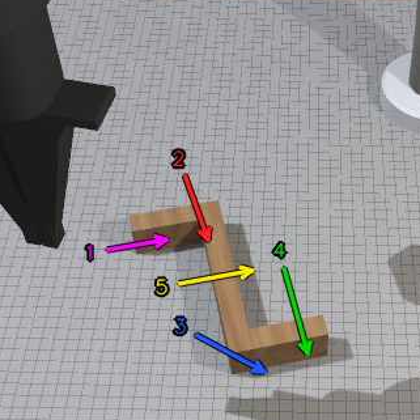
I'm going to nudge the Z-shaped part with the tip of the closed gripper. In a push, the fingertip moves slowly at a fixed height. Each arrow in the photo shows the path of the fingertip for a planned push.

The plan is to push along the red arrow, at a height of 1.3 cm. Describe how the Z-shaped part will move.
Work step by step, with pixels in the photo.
The push goes from [185, 175] to [208, 239].
In the photo, it goes mostly down.
The center of mass is at [224, 283].
The push's line passes through the center of mass.
Pushing down, through the center of mass, slides it with almost no turn.
Answer: It slides along with almost no turn.
